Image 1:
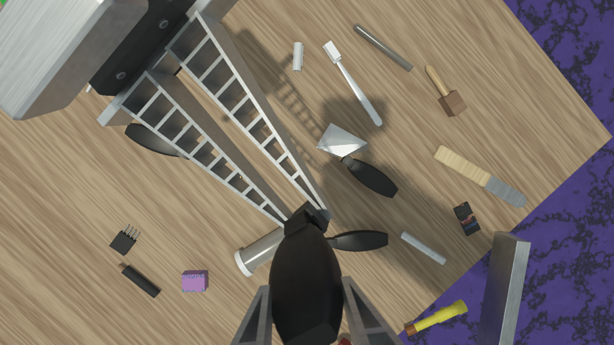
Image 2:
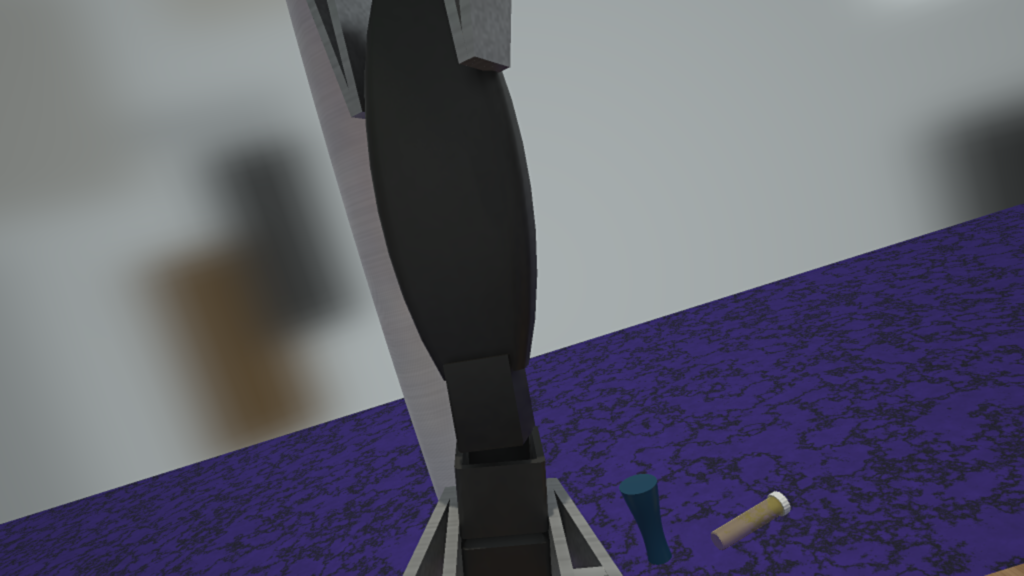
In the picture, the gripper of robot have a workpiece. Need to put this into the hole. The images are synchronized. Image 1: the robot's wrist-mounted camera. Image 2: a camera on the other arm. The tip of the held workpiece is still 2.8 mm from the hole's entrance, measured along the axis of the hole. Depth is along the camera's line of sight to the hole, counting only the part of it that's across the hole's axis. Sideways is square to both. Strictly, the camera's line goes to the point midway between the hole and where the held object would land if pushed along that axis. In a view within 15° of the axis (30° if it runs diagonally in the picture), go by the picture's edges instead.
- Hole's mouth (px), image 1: [306, 228]
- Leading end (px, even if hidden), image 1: [299, 224]
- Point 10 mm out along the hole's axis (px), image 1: [302, 236]
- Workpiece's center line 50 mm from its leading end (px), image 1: [305, 282]
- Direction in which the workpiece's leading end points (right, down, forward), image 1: [-0.06, -0.25, 0.97]
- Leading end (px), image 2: [498, 440]
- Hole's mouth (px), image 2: [498, 445]
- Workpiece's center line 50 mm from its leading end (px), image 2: [446, 150]
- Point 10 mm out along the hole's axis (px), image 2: [494, 391]
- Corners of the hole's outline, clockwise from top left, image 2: [466, 434], [528, 429], [533, 457], [465, 463]
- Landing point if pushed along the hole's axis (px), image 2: [500, 455]
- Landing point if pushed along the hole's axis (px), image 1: [300, 222]
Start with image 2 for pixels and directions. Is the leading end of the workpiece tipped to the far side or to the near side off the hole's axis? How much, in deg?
Near side, 10.9 degrees
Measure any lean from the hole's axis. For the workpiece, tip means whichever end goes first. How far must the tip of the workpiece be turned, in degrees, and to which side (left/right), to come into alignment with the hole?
6.2 degrees, left
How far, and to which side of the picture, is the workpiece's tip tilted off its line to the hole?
6.2° to the right
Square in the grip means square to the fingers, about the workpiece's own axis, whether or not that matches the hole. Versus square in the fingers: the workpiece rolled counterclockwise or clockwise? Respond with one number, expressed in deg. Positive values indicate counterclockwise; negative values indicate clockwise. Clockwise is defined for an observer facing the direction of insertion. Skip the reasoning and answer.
24.7
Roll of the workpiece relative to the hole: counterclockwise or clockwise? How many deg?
Clockwise, 14.0 degrees
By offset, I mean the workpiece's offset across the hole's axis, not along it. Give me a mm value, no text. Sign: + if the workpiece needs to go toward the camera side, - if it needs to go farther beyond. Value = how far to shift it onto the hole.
-3.9
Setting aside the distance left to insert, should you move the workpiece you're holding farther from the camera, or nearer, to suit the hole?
Farther
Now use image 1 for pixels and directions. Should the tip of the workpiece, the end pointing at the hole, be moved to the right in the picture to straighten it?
Yes
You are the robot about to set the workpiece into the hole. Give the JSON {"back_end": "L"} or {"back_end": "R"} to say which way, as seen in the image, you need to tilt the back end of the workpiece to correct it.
{"back_end": "L"}
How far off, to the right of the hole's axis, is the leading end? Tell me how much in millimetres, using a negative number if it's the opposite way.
-3.6
